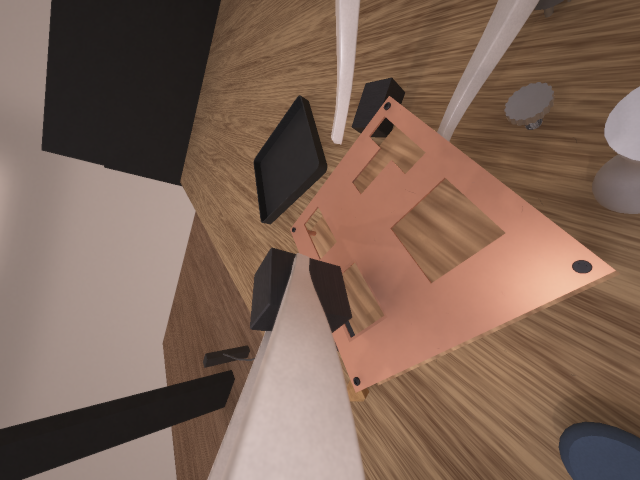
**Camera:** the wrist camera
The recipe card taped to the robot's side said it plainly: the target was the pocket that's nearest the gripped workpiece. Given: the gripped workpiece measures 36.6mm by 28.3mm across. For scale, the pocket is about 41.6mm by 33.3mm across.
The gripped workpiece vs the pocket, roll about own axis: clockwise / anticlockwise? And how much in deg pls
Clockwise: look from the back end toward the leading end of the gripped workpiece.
Clockwise, 1 degree

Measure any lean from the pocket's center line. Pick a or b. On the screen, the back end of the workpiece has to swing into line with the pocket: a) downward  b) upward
a

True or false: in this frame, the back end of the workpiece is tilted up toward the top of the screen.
True

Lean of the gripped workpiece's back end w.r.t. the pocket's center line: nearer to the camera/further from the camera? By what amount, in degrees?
Further, 11 degrees

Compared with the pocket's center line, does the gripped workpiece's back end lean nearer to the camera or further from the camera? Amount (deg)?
Further, 11 degrees

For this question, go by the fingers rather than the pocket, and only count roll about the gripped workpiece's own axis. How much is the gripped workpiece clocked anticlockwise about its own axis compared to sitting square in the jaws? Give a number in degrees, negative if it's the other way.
-21
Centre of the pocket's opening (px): x=351, y=299
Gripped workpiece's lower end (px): x=334, y=301
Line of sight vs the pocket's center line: 40 degrees
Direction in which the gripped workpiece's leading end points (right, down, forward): [0.85, 0.28, 0.44]
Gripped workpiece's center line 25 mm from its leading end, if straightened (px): x=304, y=303
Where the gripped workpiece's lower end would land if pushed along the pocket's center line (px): x=352, y=299
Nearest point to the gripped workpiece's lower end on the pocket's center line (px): x=334, y=300
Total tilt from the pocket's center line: 17 degrees
